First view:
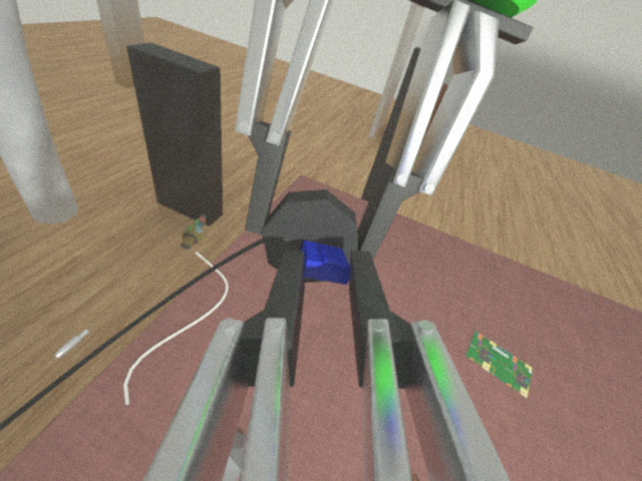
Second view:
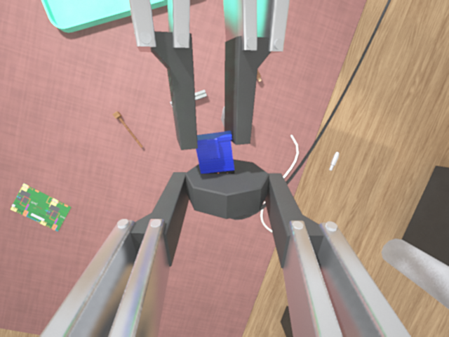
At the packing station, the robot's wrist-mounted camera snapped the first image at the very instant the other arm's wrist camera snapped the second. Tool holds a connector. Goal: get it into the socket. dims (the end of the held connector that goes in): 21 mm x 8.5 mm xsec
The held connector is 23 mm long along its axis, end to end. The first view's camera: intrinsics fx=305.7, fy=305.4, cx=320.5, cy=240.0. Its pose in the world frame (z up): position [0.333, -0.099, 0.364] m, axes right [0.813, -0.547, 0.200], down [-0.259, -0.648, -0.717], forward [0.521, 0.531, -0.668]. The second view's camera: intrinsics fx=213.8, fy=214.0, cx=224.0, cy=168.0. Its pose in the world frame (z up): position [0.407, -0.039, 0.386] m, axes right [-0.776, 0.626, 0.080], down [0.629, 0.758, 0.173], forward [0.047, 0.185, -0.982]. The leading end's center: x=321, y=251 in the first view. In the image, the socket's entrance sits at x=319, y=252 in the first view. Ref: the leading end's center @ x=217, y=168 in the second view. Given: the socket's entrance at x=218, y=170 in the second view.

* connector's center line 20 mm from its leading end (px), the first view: x=326, y=269
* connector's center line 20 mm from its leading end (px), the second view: x=212, y=140
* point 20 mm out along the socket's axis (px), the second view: x=218, y=141
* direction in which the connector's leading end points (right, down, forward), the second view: [0.13, 0.86, 0.50]
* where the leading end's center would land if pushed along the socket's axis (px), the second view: x=217, y=172
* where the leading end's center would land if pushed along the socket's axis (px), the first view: x=321, y=248
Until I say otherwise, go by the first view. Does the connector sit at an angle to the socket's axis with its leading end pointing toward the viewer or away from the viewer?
away
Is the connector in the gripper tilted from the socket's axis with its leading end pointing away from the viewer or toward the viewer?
away
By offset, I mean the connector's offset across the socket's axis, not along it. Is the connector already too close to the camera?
Yes
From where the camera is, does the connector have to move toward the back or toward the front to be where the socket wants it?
back
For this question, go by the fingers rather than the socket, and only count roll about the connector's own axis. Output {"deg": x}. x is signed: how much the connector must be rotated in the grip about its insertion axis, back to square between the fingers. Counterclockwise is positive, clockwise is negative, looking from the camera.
{"deg": 17}
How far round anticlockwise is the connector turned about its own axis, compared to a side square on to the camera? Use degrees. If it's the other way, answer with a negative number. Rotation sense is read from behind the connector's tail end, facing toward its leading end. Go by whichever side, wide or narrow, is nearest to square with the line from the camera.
-32
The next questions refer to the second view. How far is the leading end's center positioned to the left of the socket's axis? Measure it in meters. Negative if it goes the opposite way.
0.0004
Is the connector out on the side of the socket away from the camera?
No
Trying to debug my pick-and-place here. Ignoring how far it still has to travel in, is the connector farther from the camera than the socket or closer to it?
Closer
